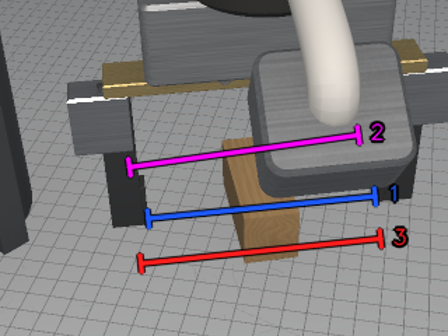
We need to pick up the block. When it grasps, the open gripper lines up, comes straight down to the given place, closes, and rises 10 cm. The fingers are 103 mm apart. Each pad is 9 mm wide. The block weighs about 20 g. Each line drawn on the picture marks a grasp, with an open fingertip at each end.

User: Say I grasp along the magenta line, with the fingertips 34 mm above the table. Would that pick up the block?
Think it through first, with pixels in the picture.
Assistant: Open fingertips: (129, 167) and (358, 135)
Way in: clear.
Between the pads: nothing. They close 9 mm short of it.
Answer: No
